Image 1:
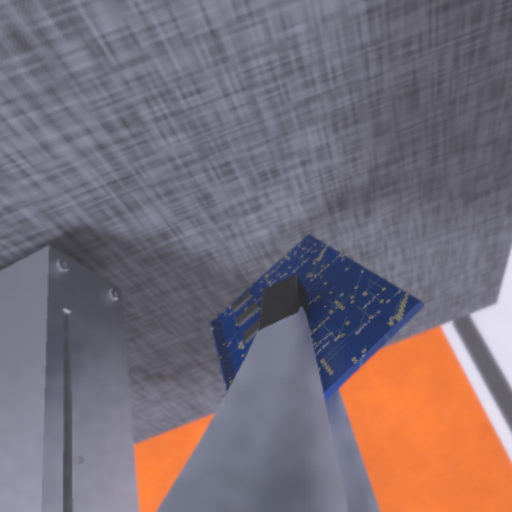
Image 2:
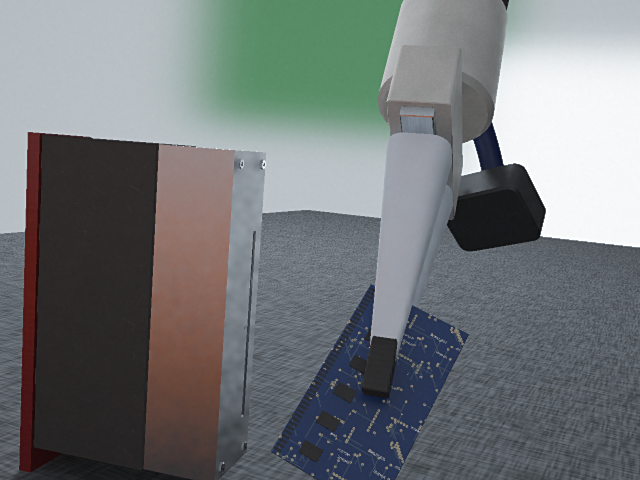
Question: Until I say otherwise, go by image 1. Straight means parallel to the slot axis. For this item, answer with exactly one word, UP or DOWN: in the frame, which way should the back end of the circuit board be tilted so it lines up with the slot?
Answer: DOWN

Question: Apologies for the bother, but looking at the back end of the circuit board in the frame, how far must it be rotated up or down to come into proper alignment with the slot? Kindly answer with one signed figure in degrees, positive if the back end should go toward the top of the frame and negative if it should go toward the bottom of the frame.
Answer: -18°

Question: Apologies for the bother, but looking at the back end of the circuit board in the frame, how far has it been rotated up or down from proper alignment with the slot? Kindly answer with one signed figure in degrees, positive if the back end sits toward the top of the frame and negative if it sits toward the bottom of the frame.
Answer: +18°

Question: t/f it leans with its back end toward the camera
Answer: false

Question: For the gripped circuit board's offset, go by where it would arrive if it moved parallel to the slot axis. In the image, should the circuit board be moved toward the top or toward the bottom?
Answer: Bottom

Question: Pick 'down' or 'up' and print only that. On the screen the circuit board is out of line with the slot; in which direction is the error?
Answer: up

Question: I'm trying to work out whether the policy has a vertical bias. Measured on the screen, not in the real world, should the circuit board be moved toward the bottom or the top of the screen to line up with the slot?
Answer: Bottom

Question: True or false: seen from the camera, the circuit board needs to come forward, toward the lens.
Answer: True

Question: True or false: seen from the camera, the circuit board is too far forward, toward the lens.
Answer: False
